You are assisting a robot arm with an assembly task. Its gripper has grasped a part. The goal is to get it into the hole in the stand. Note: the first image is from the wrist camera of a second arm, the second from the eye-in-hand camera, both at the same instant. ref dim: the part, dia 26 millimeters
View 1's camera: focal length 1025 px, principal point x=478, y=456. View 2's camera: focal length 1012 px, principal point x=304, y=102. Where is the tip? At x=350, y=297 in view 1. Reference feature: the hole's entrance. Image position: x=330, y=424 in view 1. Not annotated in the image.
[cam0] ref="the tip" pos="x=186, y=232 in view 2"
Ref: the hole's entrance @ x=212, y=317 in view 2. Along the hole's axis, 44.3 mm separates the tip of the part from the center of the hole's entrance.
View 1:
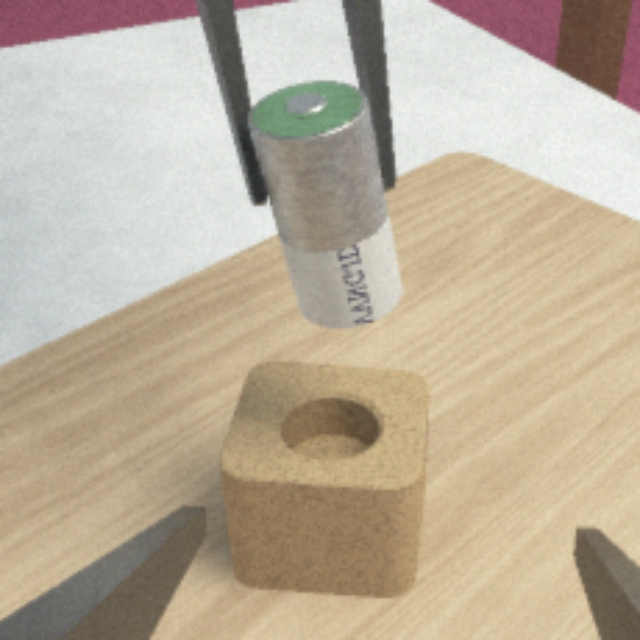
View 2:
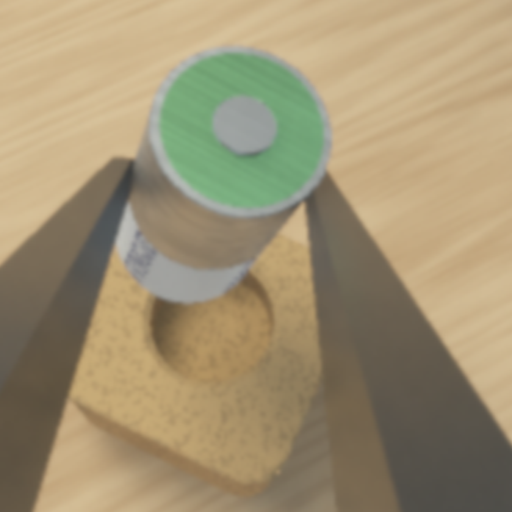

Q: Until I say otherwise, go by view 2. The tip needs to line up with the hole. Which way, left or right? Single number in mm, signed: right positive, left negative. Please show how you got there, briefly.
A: Tip at x=186, y=232, hole at x=212, y=317
Gap along the axis ≈ 44.3 mm
Pushed straight in, it lands at x=191, y=292
Its miss has a component of 21.9 px left
Scale that way ≈ 4.54 px/mm
Offset = 21.9 / 4.54 = 4.8 mm
Final answer: 4.8

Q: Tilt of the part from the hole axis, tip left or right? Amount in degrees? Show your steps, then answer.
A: Tip at x=186, y=232
50 mm back along its center line: x=243, y=127
If it were straight, that would be at x=178, y=123
The difference has a component of 64.8 px right
At about 7.25 px/mm, that's 64.8 / 7.25 = 8.9 mm
Its top leans asin(8.9 / 50) = 10° that way, so its tip points left
Final answer: Left, 10°

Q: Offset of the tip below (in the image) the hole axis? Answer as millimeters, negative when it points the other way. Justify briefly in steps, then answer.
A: Tip at x=186, y=232, hole at x=212, y=317
Gap along the axis ≈ 44.3 mm
Pushed straight in, it lands at x=191, y=292
Its miss has a component of 25.0 px up in the image
Scale that way ≈ 4.49 px/mm
Offset = 25.0 / 4.49 = 5.6 mm
Final answer: -5.6
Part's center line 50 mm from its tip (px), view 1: x=307, y=107
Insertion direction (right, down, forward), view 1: [-0.07, 0.75, 0.66]
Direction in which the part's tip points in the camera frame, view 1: [0.10, 0.70, 0.71]
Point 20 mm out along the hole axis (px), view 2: x=212, y=295
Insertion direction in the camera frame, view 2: [-0.08, 0.42, 0.91]
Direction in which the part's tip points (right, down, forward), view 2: [-0.26, 0.40, 0.88]
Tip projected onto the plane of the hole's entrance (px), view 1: x=352, y=433
